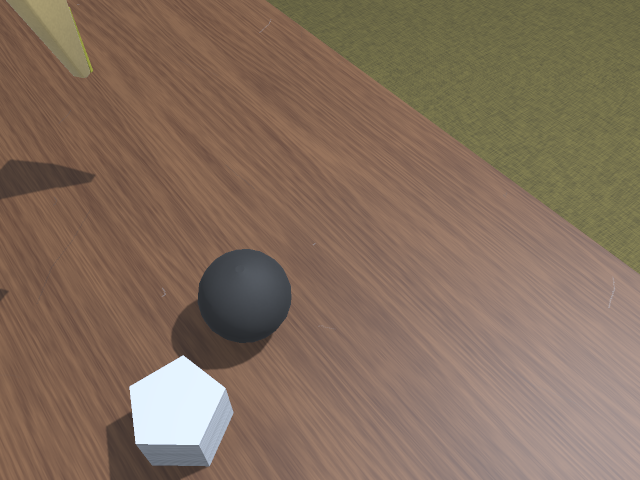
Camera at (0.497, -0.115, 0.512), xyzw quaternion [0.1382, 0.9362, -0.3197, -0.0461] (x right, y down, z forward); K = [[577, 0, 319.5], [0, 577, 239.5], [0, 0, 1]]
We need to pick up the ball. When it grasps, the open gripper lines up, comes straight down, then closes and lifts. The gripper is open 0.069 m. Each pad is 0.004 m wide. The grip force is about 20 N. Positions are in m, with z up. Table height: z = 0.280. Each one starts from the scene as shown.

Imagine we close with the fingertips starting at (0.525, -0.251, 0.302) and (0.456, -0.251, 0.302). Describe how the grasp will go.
It's held firmly, and lifts cleanly.

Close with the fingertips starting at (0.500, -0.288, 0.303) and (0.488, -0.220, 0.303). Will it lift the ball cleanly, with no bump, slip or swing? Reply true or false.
true

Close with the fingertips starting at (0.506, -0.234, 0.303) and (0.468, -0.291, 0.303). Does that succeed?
Yes.

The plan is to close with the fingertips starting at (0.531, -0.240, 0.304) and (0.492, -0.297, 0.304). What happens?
The fingers miss it, and close on air.

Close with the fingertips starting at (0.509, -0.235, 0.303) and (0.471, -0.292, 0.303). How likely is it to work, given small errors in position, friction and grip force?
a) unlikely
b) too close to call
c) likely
b

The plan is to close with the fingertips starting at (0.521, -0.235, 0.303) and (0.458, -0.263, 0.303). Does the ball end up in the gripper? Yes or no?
Yes
